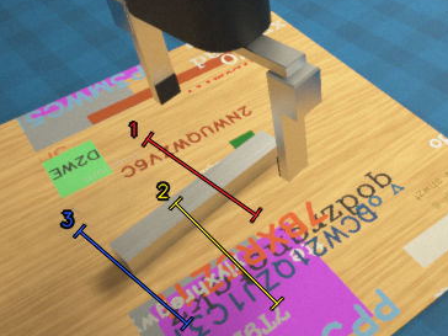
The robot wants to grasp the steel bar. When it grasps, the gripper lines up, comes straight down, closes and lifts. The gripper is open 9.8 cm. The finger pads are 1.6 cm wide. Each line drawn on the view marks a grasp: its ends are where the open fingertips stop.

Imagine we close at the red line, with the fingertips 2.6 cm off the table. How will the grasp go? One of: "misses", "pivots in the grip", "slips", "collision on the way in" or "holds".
misses
